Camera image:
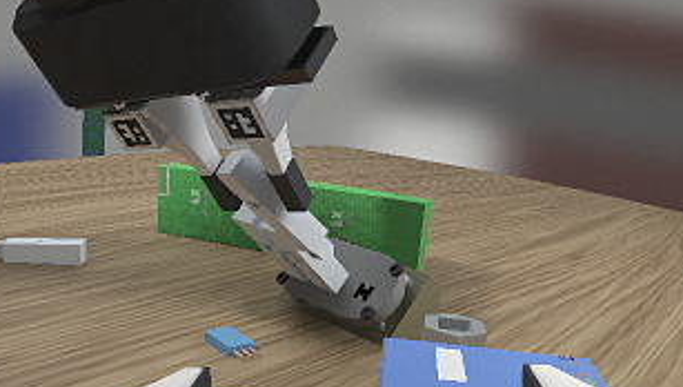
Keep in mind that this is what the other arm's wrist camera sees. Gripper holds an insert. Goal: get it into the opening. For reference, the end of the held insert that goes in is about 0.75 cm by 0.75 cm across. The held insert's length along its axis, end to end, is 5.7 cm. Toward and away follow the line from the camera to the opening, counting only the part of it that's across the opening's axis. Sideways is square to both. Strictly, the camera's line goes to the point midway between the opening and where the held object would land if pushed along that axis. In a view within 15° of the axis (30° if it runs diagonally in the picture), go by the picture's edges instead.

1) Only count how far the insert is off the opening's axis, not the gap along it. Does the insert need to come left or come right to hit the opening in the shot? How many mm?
Right, 1.5 mm
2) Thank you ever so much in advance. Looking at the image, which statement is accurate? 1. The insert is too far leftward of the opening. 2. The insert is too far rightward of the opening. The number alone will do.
1
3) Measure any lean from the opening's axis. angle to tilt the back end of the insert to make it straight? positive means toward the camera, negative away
+12.8°
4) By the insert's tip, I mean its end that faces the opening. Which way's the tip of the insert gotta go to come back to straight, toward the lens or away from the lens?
Away
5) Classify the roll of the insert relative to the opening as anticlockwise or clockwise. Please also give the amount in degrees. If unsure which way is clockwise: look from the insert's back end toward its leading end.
Can't tell exactly from this view: probably between 33.0° clockwise and 9.0° anticlockwise. A closer look or another angle would help.
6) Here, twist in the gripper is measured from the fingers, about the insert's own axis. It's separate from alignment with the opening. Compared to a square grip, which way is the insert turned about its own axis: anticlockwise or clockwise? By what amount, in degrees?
Unclear from this view: probably between 27.0° clockwise and 15.0° anticlockwise. I'd look again from closer, or from another side.
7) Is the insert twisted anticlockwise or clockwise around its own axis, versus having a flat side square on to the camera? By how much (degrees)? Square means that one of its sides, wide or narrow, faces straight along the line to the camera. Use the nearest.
Hard to tell from this view: probably between 15.0° clockwise and 26.0° anticlockwise. I'd look again from closer, or from another side.
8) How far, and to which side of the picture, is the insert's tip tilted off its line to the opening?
4.1° to the right
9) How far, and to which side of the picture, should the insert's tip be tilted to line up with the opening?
4.1° to the left
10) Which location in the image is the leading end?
[329, 257]
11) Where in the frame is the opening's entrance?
[363, 292]
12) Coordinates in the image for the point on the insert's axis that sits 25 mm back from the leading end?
[288, 217]
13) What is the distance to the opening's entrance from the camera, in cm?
28.6 cm
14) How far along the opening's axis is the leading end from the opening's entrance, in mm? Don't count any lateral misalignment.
28.8 mm
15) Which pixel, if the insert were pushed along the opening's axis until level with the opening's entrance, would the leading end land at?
[362, 295]
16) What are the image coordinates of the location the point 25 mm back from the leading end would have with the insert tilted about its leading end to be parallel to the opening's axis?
[296, 220]
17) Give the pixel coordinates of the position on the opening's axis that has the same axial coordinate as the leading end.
[331, 254]
